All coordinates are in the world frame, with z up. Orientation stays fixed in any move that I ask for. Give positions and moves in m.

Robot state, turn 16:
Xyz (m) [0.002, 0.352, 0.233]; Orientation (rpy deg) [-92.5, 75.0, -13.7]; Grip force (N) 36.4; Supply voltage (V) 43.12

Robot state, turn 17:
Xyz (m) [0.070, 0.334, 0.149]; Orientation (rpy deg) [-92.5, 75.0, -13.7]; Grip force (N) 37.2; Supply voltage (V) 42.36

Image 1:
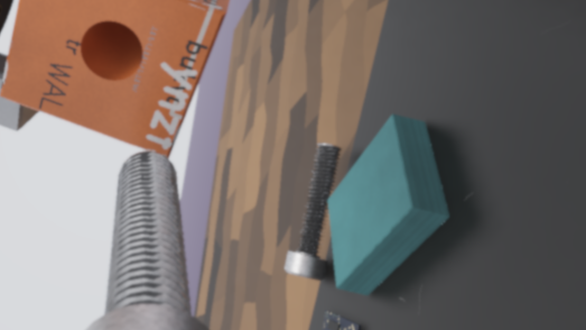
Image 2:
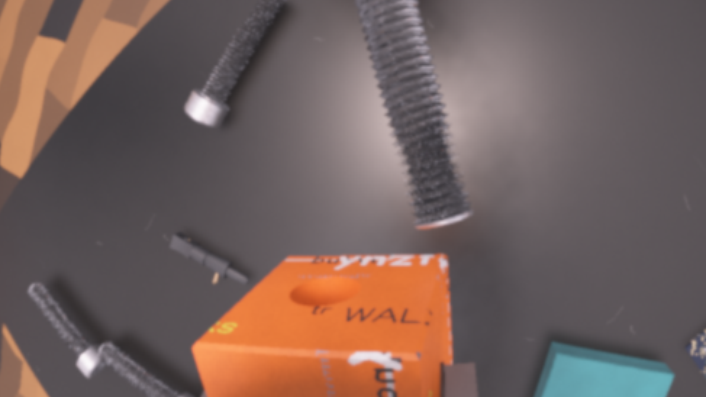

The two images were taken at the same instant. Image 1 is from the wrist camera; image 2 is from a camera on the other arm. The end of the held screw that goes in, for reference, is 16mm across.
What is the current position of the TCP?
[0.070, 0.334, 0.149]
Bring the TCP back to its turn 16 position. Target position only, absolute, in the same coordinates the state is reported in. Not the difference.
[0.002, 0.352, 0.233]
